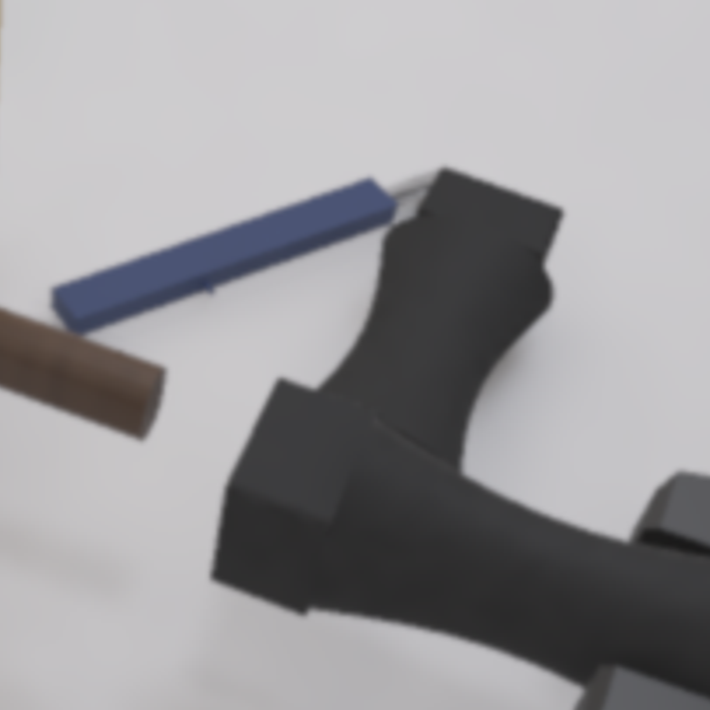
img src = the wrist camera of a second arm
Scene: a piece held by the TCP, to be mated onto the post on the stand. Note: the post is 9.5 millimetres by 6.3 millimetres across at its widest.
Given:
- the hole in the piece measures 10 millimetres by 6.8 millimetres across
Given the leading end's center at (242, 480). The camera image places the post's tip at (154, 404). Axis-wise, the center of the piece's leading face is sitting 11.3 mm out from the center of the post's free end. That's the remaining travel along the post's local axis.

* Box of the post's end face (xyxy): [141, 366, 167, 442]
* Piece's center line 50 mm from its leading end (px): (691, 647)
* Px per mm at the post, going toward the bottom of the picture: 9.3
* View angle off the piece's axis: 83°
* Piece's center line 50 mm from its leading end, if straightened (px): (690, 647)
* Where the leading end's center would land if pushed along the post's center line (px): (148, 444)

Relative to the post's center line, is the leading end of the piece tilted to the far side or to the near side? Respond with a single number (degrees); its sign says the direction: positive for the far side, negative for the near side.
0

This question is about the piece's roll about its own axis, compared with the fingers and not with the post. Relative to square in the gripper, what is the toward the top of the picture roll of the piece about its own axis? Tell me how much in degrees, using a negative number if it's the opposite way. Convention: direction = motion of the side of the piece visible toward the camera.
-1

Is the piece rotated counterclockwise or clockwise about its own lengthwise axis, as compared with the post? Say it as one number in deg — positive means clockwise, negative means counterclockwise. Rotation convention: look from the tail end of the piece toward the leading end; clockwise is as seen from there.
-7

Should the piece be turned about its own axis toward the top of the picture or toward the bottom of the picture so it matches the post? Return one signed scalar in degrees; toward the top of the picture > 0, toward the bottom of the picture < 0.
7

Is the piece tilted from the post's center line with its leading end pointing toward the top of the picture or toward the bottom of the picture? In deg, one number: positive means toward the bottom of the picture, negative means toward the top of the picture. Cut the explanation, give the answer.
0

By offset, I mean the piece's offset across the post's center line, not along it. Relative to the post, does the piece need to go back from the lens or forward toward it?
Forward toward the lens, 5 mm.

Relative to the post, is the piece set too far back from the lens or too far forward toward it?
Too far back from the lens, 5 mm.
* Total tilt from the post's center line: 0°
